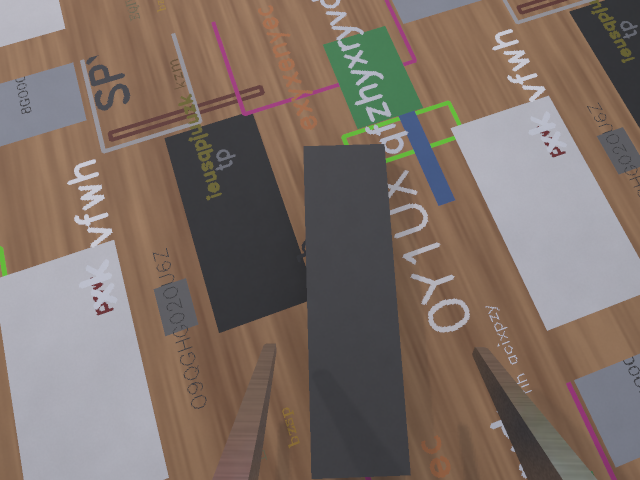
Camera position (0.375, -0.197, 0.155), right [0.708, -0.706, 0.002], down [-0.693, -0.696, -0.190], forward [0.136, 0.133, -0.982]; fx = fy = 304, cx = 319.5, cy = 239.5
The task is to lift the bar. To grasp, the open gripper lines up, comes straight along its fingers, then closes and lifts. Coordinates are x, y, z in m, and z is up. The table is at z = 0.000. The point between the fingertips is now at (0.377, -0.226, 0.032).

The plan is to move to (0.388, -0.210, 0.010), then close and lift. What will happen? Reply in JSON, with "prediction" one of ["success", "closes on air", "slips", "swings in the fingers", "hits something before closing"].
{"prediction": "success"}

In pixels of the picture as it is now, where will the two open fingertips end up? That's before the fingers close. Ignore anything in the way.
(276, 296) and (438, 299)

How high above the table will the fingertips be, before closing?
0.010 m

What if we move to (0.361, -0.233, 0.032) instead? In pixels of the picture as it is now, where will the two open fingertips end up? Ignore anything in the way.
(257, 392) and (460, 395)

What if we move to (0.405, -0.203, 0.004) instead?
(293, 261) and (446, 264)

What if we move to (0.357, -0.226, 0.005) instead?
(253, 369) and (417, 372)

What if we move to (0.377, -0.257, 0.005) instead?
(331, 388) and (496, 391)

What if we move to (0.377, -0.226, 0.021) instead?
(279, 343) and (460, 346)
